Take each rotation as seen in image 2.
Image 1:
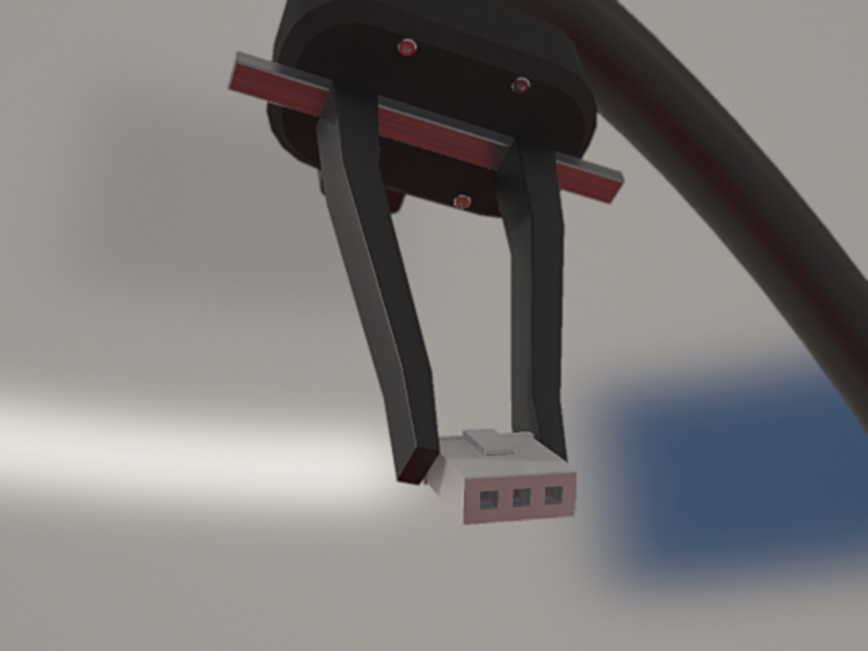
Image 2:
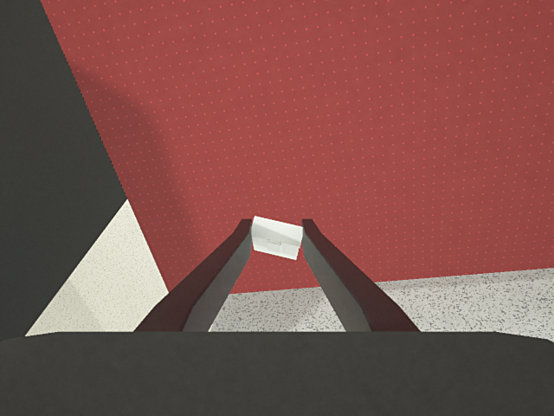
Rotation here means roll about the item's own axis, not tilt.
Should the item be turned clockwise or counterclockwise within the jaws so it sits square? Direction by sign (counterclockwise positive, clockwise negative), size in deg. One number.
14

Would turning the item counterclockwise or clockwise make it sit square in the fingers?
counterclockwise
